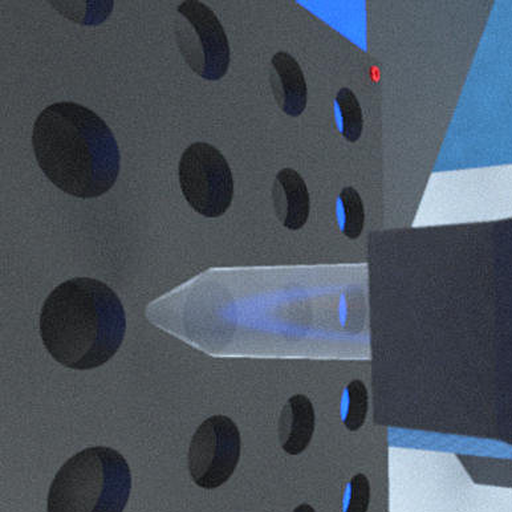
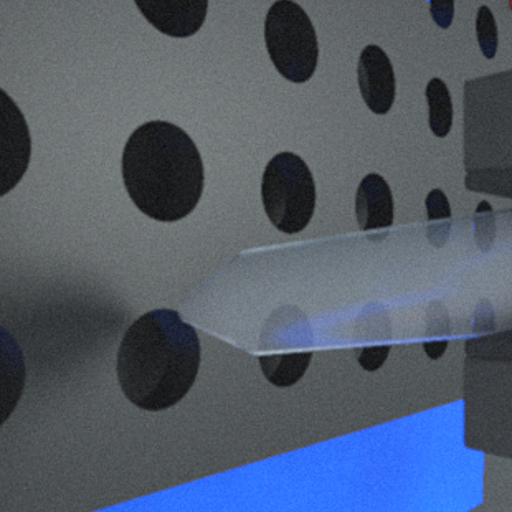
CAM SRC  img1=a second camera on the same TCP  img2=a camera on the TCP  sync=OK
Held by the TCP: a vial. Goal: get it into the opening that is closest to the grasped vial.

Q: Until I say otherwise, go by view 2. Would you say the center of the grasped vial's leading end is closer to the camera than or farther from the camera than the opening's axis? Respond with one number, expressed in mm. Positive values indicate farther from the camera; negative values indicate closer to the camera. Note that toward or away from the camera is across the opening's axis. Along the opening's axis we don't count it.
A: -2

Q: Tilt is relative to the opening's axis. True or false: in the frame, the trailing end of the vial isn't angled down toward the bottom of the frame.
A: True

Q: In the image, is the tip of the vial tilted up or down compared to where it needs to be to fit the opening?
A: down

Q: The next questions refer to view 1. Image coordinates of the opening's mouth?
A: (85, 323)

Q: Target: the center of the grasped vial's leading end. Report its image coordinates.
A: (153, 312)

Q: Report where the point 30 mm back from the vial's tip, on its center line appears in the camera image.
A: (310, 311)

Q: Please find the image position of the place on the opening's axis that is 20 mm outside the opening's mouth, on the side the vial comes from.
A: (175, 323)

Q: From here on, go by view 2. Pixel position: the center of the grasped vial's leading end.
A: (188, 310)

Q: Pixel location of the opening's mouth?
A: (161, 359)

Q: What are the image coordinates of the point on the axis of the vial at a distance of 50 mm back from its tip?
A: (506, 271)

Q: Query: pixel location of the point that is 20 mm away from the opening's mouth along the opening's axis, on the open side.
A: (266, 367)

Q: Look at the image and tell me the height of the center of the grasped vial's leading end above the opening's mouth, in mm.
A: 7 mm

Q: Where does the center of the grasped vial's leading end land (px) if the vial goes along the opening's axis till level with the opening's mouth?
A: (153, 308)

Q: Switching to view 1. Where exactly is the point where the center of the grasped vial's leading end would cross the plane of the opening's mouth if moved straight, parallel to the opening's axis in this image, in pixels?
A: (125, 312)
